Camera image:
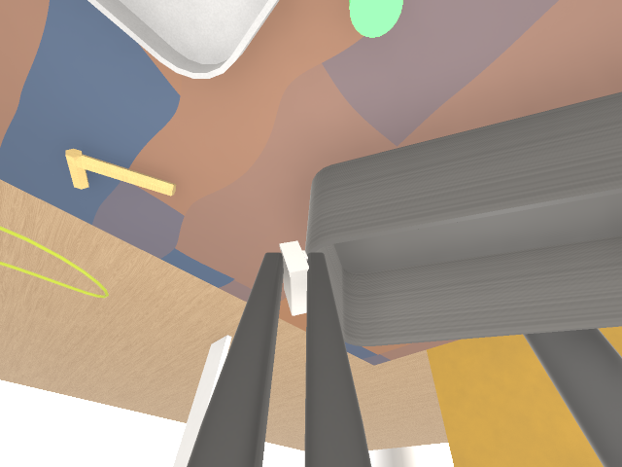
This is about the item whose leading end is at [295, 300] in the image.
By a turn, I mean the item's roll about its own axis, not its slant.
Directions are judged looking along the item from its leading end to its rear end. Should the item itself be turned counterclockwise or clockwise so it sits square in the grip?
Counterclockwise
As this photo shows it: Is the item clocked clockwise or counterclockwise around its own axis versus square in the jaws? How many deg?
Counterclockwise, 16°
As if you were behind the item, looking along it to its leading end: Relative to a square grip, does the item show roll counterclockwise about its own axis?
Yes
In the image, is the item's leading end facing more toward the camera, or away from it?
Away
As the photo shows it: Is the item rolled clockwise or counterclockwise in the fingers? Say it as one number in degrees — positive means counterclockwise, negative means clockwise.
16
